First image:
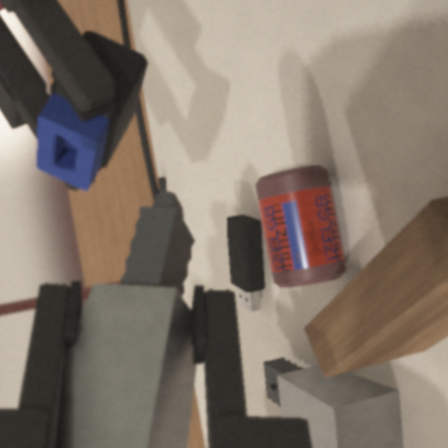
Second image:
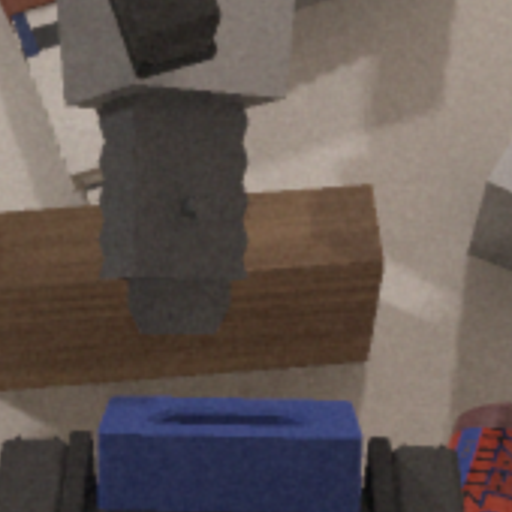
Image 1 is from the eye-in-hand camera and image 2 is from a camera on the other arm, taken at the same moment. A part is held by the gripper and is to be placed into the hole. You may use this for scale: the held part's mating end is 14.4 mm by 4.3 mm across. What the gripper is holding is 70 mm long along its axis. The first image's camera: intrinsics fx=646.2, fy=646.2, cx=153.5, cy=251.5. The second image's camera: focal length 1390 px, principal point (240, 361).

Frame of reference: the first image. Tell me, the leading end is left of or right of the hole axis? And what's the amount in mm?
Right, 30.3 mm
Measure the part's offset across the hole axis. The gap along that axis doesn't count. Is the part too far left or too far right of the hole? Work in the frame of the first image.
right
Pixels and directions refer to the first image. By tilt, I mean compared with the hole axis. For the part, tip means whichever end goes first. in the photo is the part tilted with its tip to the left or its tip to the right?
left
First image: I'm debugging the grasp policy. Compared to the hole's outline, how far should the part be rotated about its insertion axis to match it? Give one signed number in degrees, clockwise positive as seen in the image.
30°
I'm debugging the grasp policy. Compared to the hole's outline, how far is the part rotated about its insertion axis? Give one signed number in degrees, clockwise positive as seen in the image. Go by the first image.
-30°
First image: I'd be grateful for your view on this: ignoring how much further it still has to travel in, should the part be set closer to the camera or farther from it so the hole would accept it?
farther
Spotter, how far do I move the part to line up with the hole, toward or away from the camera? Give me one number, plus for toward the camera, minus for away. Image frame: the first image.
-10.8 mm
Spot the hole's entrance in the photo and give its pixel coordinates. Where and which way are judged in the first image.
(64, 156)
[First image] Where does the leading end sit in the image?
(173, 201)
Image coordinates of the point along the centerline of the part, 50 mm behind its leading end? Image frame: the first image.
(128, 392)
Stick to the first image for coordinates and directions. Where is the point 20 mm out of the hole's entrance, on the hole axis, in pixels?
(29, 216)
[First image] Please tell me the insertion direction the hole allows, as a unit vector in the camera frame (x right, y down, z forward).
[0.38, -0.82, 0.42]
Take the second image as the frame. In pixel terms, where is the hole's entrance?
(230, 416)
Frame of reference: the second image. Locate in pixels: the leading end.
(173, 333)
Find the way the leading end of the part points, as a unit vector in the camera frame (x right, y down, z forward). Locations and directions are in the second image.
[0.00, 1.00, 0.03]
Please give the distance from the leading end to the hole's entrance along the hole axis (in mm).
2.6 mm
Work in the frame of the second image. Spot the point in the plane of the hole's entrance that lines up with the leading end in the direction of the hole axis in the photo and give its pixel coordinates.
(173, 353)
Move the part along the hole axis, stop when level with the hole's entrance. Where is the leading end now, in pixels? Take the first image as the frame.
(177, 193)
